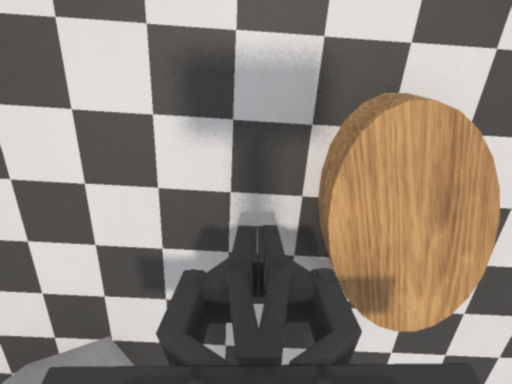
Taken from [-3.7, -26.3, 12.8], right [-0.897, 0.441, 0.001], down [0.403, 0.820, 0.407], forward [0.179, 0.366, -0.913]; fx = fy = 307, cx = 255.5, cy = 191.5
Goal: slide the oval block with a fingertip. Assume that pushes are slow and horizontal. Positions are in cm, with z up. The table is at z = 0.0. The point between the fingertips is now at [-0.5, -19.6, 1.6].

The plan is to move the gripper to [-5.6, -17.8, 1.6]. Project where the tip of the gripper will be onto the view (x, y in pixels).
[383, 230]

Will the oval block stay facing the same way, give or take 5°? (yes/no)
yes
